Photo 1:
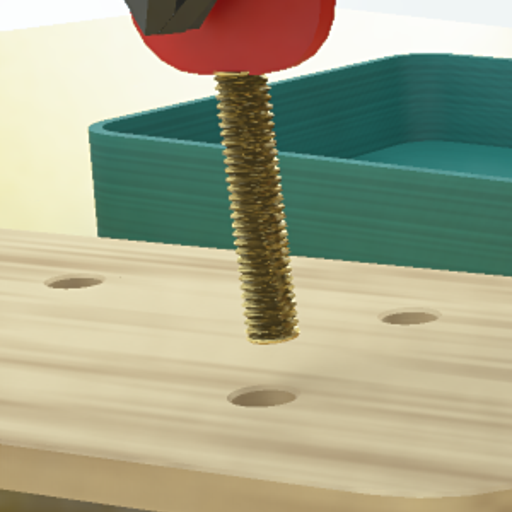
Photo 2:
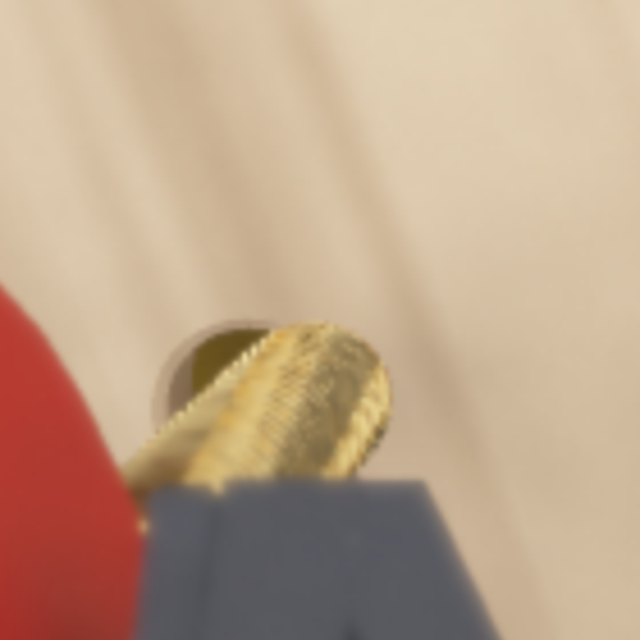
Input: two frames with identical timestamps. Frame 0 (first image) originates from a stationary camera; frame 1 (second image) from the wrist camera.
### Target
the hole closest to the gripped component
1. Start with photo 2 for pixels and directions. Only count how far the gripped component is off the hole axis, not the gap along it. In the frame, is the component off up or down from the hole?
up
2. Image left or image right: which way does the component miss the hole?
Image right
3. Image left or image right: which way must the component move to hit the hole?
Image left
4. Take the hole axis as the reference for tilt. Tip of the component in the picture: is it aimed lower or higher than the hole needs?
lower
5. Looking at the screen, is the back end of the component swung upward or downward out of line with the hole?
upward
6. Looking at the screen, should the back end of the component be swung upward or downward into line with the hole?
downward
